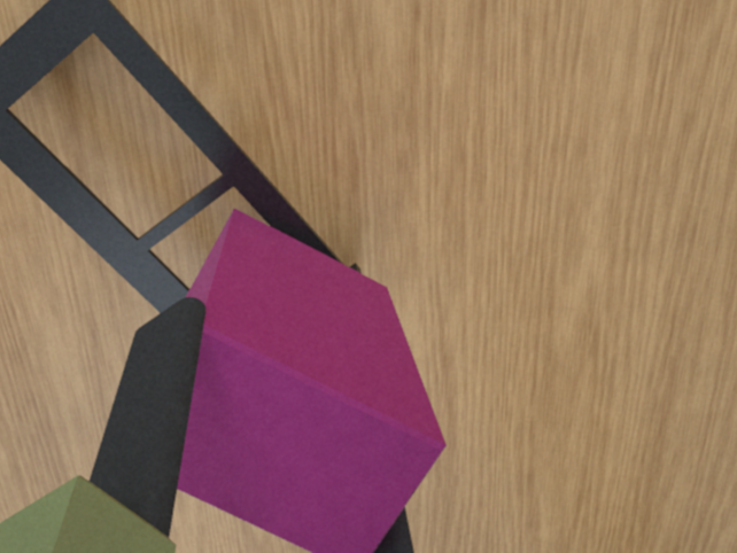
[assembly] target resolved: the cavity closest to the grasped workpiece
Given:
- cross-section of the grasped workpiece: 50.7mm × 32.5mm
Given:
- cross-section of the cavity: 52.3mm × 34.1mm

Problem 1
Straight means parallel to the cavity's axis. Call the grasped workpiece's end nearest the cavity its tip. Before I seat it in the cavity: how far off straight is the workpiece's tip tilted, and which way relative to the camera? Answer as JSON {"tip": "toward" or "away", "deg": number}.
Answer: {"tip": "away", "deg": 9}
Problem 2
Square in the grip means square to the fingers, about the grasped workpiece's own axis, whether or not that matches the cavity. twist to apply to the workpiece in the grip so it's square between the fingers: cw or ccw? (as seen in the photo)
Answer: cw
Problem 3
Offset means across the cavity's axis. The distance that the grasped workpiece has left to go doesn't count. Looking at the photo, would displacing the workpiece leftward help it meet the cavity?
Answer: Yes
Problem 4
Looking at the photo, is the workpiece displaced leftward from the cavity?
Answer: No
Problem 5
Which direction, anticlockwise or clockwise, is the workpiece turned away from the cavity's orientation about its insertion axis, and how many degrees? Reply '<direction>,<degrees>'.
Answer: anticlockwise,23
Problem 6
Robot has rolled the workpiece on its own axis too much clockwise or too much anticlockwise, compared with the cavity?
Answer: anticlockwise
